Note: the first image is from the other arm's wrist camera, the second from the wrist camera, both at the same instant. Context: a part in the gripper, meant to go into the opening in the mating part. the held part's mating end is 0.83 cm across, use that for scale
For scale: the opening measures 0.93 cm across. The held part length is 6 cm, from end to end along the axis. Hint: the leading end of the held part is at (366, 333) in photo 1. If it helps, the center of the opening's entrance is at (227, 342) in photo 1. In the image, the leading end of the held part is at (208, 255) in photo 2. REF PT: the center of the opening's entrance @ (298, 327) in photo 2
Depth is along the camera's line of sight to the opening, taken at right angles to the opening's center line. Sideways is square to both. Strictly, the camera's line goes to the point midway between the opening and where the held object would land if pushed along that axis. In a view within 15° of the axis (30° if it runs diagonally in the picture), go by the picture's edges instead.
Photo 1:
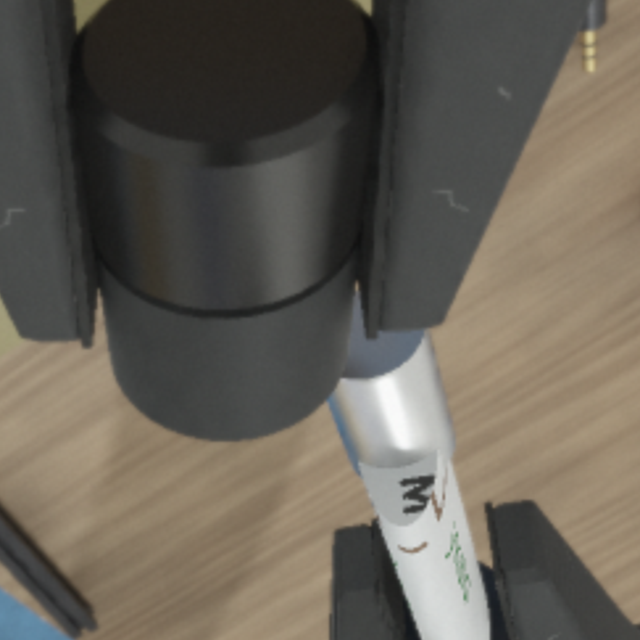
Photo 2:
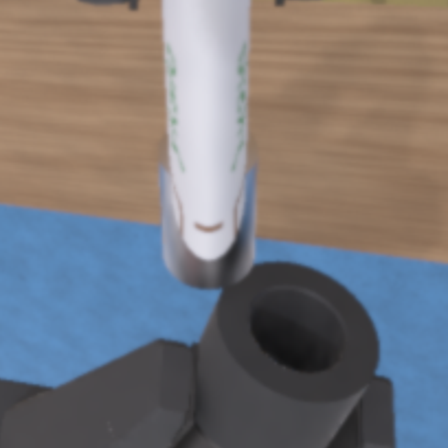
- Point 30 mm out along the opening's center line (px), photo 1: (231, 560)
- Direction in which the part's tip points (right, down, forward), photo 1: [-0.36, -0.52, -0.77]
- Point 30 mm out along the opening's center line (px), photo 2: (427, 95)
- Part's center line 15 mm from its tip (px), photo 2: (207, 141)
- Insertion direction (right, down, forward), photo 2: [-0.18, 0.71, 0.69]
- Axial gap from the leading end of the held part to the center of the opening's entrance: 3.8 mm
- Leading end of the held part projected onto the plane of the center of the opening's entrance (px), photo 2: (198, 280)
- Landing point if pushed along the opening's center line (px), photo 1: (371, 296)
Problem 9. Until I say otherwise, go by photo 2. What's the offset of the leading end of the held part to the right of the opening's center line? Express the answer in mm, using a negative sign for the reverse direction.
-10.2
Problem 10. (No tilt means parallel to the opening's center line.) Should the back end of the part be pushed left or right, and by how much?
Right, 14°
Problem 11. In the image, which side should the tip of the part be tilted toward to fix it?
Left
